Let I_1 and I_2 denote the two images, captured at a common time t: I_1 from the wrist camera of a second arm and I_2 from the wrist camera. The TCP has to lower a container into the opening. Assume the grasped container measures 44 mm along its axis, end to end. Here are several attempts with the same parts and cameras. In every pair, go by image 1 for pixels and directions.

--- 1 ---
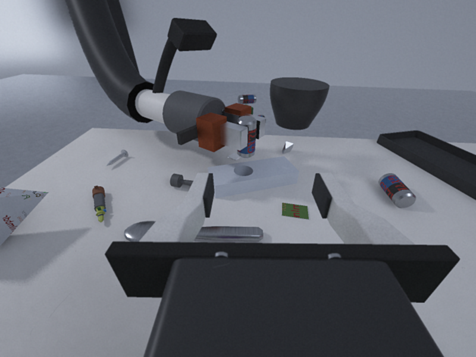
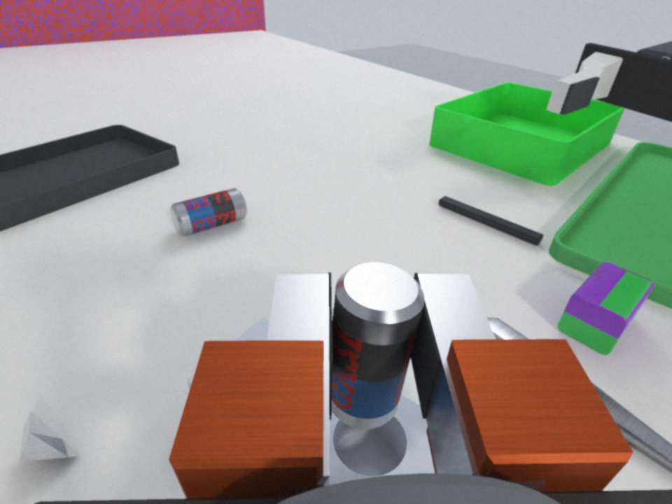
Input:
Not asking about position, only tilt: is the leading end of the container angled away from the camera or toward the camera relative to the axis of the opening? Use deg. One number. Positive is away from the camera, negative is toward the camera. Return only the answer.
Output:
3
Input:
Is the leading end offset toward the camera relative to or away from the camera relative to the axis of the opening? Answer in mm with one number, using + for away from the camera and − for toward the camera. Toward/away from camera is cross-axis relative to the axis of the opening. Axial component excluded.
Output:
3
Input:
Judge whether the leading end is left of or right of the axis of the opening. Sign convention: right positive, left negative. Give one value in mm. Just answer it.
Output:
2
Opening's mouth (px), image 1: (243, 170)
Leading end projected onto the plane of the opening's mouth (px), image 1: (245, 169)
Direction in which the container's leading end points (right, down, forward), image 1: [0.00, 0.79, 0.61]
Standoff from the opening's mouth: 22 mm

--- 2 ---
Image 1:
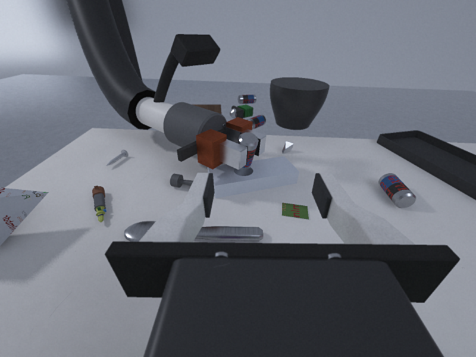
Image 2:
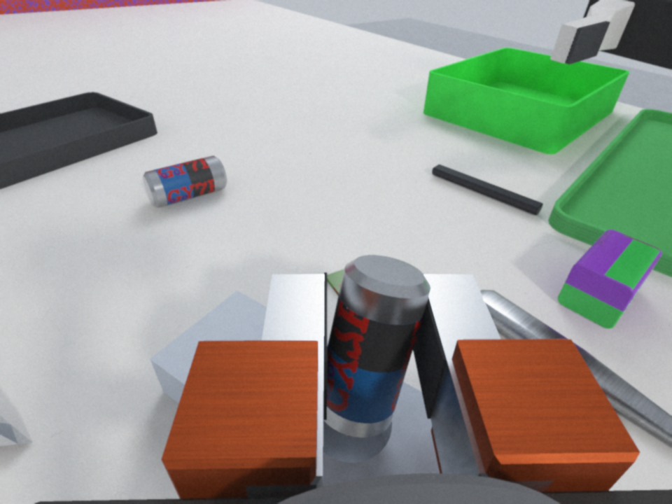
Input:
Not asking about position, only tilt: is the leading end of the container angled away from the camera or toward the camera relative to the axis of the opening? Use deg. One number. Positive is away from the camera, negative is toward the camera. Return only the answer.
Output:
18
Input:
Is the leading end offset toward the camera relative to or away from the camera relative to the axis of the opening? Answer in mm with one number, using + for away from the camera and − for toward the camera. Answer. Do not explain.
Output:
1
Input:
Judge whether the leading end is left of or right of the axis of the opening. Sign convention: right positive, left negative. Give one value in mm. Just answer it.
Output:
-2
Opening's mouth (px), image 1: (243, 170)
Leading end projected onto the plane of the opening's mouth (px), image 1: (241, 169)
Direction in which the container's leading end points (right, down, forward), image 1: [-0.15, 0.58, 0.80]
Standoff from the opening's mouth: 8 mm

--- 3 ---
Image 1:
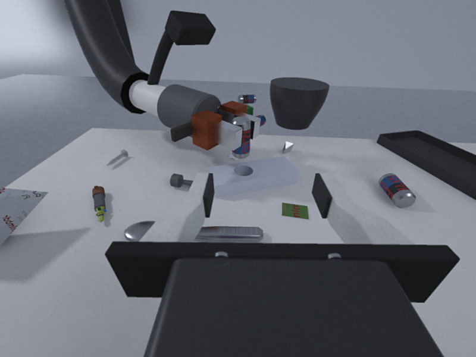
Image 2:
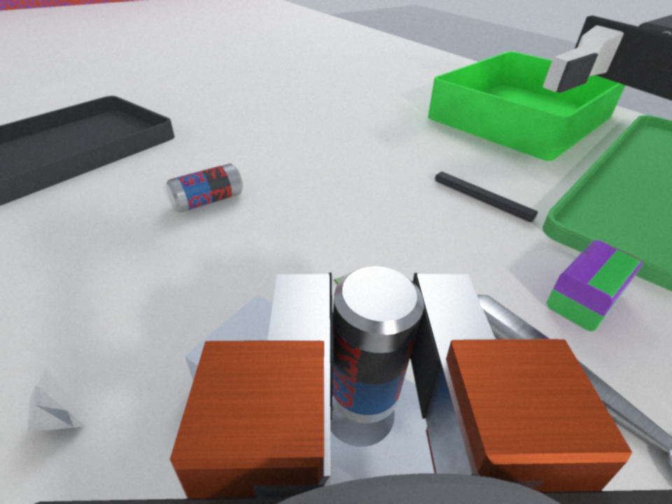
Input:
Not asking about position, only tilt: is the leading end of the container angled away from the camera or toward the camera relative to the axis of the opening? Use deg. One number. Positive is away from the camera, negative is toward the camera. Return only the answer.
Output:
0
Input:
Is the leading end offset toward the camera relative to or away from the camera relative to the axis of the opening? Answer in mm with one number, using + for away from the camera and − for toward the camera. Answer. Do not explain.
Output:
3
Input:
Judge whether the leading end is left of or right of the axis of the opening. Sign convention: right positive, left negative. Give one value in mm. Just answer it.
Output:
-4
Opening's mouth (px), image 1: (243, 170)
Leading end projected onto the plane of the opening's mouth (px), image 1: (240, 169)
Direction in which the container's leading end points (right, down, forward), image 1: [0.01, 0.81, 0.58]
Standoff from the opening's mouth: 20 mm
